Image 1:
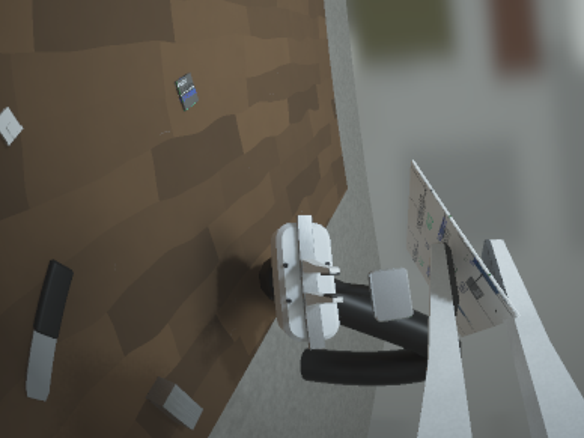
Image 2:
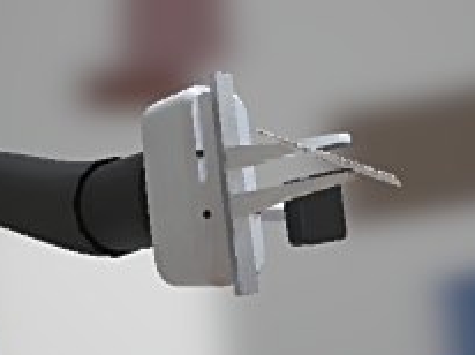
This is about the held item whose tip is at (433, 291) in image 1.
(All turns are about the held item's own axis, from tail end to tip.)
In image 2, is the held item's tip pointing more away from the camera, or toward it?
toward
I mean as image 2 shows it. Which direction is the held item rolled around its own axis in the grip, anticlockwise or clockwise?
clockwise
